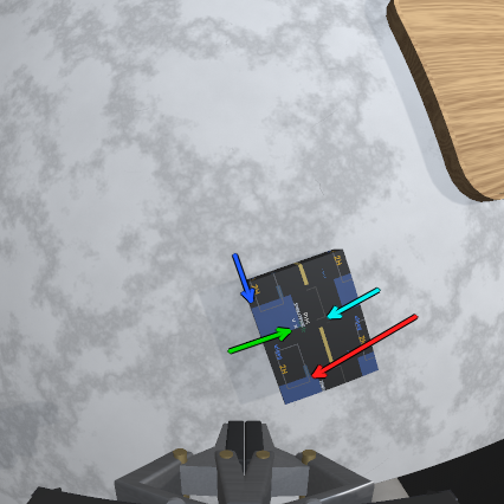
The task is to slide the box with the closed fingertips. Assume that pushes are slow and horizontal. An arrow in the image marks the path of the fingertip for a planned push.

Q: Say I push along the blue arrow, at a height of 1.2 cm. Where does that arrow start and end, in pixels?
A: From (234, 255) to (250, 300)

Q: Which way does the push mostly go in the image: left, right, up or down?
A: down

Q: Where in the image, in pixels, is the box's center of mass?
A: (310, 325)

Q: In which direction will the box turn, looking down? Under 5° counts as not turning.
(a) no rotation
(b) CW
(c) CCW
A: c
